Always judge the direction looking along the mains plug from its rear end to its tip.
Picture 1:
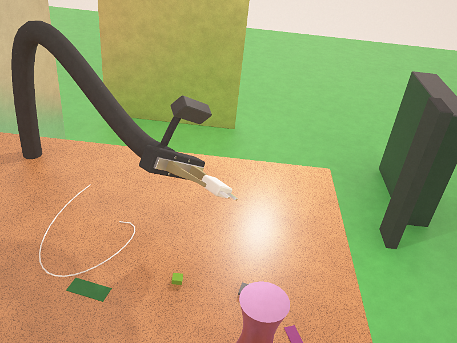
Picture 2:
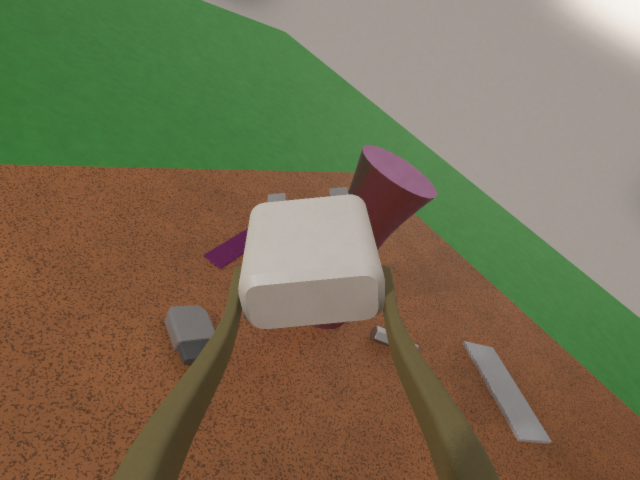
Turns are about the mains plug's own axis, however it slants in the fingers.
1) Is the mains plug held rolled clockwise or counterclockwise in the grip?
Counterclockwise
